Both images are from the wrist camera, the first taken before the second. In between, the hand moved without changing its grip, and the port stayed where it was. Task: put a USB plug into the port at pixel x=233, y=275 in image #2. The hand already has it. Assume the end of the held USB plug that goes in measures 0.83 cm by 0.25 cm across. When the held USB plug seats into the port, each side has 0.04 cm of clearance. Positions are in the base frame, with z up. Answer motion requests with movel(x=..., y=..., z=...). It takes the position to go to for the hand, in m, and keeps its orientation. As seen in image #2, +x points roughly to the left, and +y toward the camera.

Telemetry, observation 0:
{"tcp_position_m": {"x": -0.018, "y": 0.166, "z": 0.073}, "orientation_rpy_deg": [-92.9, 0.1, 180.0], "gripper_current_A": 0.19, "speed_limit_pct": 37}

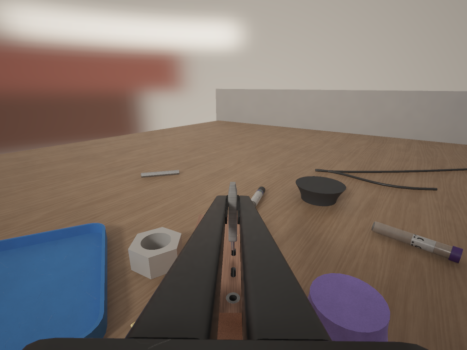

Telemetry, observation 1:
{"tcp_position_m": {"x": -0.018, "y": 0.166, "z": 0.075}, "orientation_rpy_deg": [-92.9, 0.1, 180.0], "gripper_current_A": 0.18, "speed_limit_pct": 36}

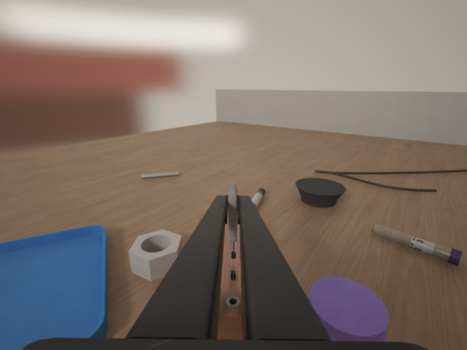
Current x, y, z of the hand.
{"x": -0.018, "y": 0.166, "z": 0.075}
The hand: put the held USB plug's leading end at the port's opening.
movel(x=-0.018, y=0.181, z=0.066)
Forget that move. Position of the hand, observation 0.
{"x": -0.018, "y": 0.166, "z": 0.073}
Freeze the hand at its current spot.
movel(x=-0.018, y=0.166, z=0.075)
